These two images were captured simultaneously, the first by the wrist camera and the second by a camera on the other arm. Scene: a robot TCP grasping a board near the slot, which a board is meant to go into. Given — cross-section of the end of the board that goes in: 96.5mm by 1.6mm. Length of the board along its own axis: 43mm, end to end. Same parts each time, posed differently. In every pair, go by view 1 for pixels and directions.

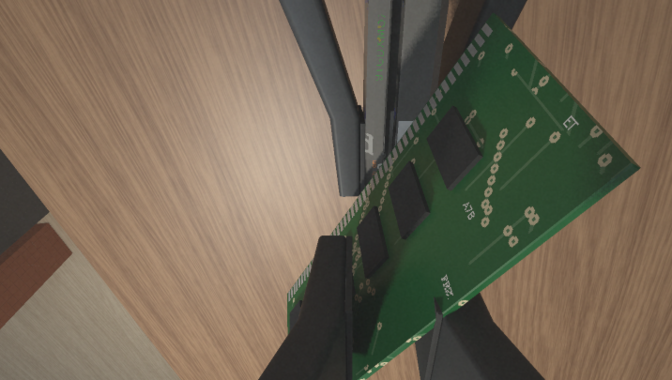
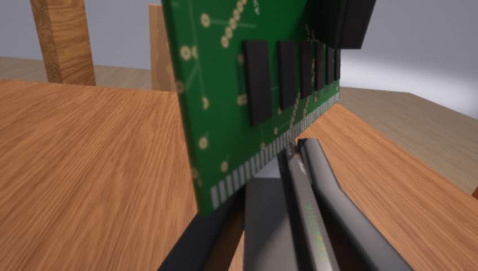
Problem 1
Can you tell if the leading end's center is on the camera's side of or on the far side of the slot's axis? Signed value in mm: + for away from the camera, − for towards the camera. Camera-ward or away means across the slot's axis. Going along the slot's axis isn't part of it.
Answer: -6.0

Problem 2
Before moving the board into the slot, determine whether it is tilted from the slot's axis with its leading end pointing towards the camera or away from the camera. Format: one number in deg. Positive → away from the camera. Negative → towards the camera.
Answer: -9

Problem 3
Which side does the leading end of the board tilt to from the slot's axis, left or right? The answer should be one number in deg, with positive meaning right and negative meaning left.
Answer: -4
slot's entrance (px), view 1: (386, 197)
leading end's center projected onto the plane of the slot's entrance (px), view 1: (361, 181)

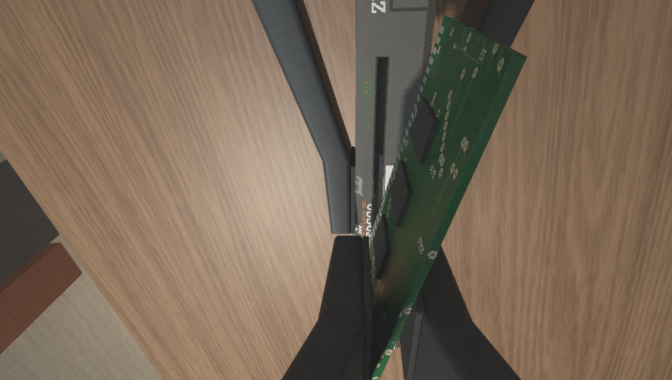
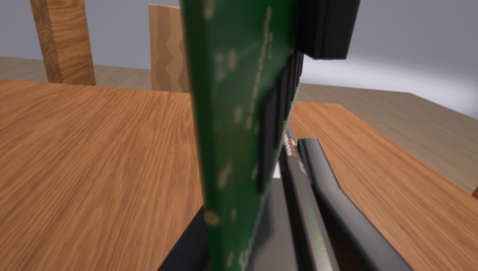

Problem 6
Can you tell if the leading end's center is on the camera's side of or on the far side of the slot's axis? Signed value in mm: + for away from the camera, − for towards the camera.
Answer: -9.8

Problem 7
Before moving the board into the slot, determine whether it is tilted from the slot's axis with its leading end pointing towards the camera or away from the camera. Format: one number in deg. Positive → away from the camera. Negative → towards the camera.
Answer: 3
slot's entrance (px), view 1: (376, 235)
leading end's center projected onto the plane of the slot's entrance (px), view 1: (379, 206)

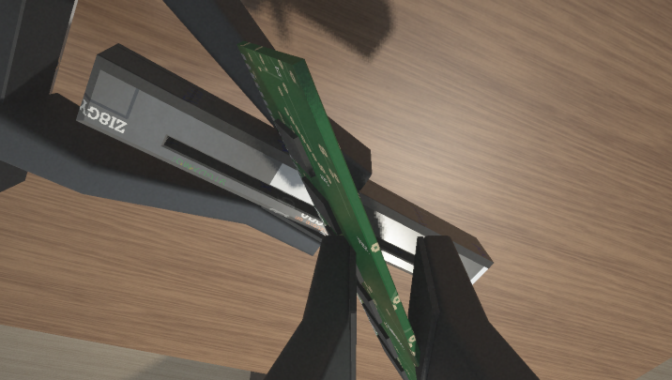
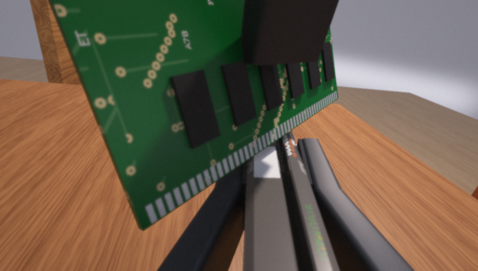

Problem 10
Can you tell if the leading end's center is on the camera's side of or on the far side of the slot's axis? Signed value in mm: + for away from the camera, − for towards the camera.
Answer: -3.0

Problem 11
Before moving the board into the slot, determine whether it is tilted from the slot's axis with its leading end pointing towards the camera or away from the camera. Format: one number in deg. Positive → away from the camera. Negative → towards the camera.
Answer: 3

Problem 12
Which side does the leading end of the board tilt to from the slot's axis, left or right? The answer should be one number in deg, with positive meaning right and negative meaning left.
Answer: -15
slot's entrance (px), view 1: (338, 223)
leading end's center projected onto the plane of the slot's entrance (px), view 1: (324, 217)

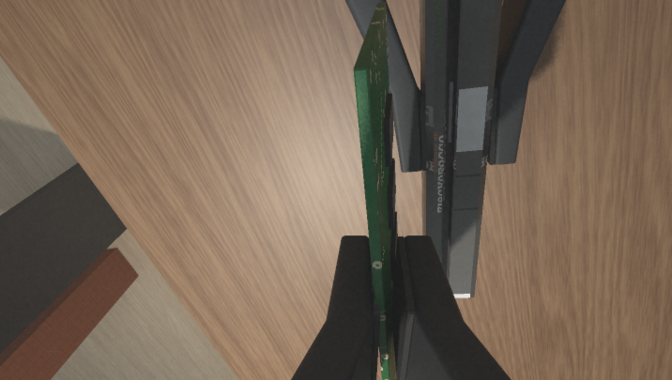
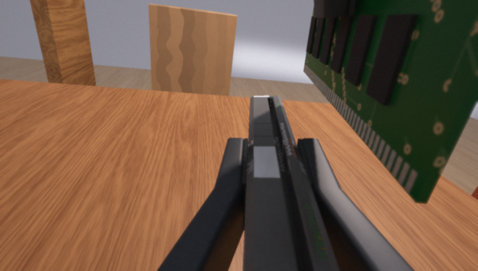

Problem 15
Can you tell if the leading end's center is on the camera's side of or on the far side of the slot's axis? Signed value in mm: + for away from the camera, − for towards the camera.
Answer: 0.7

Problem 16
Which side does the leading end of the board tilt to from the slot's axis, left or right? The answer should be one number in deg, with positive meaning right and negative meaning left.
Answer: 4
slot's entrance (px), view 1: (449, 170)
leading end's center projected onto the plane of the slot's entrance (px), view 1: (390, 183)
